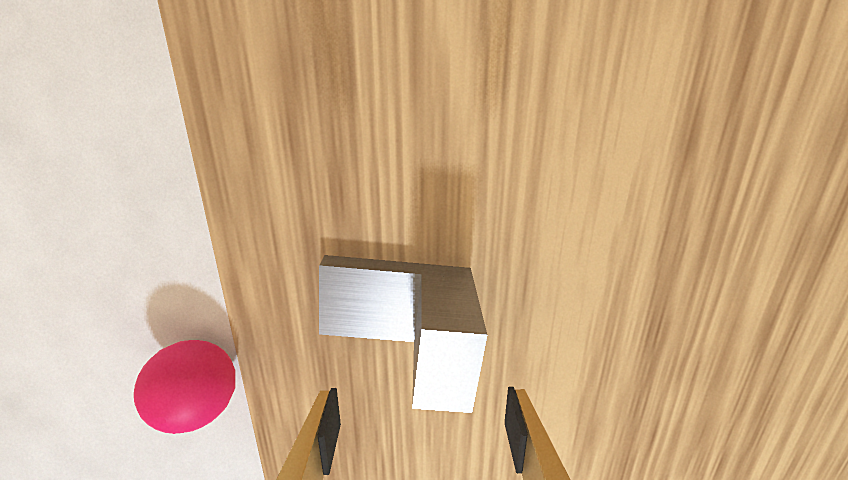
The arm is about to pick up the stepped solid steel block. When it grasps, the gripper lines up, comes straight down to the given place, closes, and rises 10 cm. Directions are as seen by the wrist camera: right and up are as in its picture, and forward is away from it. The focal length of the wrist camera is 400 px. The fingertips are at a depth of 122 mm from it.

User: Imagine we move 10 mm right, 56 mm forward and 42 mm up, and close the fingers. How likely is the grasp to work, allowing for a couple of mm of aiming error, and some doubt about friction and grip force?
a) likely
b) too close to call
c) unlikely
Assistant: c

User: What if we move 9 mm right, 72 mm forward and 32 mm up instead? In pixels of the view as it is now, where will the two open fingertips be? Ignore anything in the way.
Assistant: (388, 278) and (493, 277)

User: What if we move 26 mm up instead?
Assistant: (339, 321) and (505, 320)

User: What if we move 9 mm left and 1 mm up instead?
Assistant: (308, 403) and (475, 402)

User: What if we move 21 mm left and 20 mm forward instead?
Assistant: (293, 382) and (436, 381)

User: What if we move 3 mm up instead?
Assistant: (340, 395) and (507, 394)

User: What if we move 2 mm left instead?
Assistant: (331, 404) and (498, 403)
